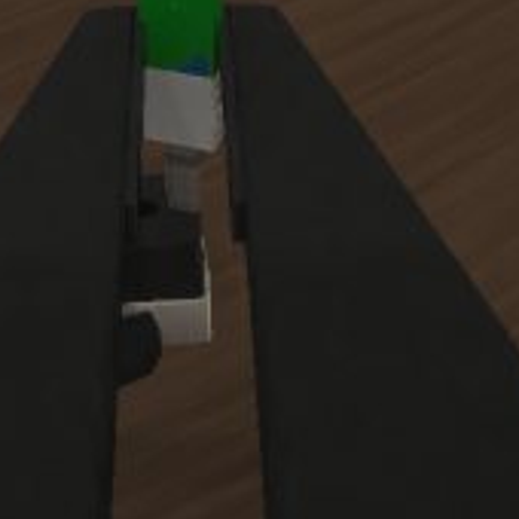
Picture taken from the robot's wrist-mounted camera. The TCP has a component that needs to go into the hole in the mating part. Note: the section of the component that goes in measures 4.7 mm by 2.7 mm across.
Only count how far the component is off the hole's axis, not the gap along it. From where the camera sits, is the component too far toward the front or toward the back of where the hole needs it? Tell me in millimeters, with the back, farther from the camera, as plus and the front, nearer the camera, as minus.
-2.2 mm

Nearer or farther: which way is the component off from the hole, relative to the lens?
Nearer

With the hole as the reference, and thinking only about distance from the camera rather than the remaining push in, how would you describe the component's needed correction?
Further from the camera

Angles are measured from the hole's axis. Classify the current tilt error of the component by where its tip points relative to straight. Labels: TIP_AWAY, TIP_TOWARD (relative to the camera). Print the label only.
TIP_TOWARD

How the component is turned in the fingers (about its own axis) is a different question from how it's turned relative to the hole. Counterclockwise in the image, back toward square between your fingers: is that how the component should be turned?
Yes

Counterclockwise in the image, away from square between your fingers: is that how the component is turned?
No

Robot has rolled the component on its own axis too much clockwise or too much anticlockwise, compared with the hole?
clockwise

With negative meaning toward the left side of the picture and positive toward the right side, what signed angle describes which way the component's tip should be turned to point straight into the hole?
+6°

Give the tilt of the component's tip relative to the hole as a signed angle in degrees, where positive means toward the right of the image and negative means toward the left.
-6°

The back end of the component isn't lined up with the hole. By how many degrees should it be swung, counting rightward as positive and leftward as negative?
-6°

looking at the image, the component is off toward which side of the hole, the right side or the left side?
the right side
